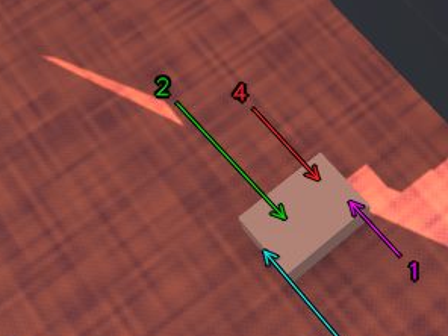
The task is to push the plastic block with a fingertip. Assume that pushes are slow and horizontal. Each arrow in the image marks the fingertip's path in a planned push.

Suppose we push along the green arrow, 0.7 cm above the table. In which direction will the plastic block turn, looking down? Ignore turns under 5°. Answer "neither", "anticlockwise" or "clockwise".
anticlockwise
